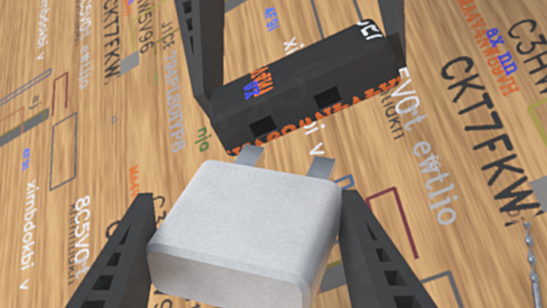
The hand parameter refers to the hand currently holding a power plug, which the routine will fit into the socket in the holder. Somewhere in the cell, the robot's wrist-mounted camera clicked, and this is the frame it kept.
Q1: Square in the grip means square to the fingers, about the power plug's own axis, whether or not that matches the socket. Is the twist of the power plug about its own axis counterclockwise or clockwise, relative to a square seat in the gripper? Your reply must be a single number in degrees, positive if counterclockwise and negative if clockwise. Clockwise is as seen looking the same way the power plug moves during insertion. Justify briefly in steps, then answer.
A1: Across its leading end, its midline runs from (246,148) to (335,163)
Square in the fingers, that would run from (246,147) to (335,164)
So it's rolled about 1° counterclockwise
=> 1

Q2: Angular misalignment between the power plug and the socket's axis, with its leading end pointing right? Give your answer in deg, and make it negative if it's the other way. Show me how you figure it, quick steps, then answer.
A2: Leading end at (289,155)
50 mm back along its center line: (232,268)
If it were straight, that would be at (314,261)
The difference has a component of 82.2 px left
At about 4.13 px/mm, that's 82.2 / 4.13 = 19.9 mm
Its tail end leans asin(19.9 / 50) = 23° that way, so its leading end points right
=> 23

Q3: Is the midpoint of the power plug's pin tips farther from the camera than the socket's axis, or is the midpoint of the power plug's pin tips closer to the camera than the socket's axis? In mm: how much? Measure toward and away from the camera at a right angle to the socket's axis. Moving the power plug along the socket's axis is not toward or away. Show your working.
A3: Leading end at (289,155), socket at (295,113)
Gap along the axis ≈ 12.1 mm
Pushed straight in, it lands at (285,136)
Its miss has a component of 20.3 px farther from the camera
Scale that way ≈ 2.8 px/mm
Offset = 20.3 / 2.8 = 7.3 mm
=> 7.3 mm farther

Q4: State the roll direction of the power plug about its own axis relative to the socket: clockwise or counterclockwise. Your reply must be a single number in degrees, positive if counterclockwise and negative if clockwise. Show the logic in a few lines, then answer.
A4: Across its leading end, its midline runs from (246,148) to (335,163)
Matched to the socket, that would run from (250,163) to (333,147)
So it's rolled about 23° clockwise
=> -23

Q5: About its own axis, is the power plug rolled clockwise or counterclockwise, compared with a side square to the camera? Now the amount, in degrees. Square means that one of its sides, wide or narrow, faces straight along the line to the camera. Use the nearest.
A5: 21° counterclockwise

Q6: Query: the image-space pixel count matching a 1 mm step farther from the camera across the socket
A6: 2.9

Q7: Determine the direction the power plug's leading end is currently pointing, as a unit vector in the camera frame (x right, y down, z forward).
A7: [0.34, -0.62, 0.71]
